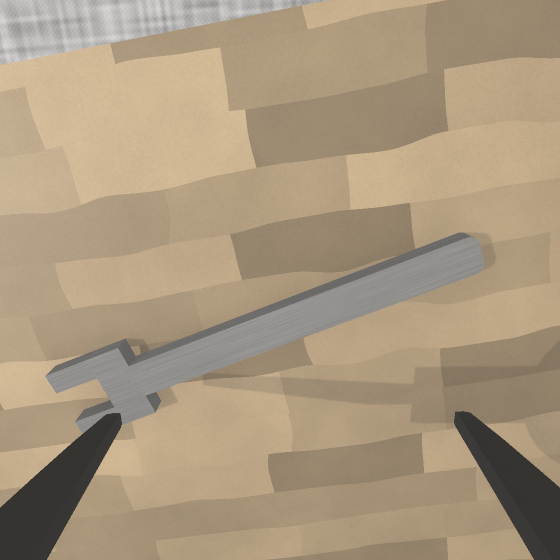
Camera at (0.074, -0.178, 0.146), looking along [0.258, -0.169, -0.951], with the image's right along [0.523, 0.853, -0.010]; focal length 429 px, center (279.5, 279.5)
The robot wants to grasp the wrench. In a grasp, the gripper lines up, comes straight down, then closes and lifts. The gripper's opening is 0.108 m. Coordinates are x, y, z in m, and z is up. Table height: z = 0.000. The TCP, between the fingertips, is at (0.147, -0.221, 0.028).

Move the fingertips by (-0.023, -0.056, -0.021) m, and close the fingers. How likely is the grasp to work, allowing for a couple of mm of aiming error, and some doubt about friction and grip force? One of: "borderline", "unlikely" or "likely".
borderline

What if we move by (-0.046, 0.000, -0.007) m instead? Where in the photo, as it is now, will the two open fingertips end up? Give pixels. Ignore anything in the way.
(39, 298) and (384, 295)

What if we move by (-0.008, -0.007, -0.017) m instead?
(108, 382) and (409, 380)

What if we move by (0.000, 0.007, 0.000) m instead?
(137, 409) and (474, 407)
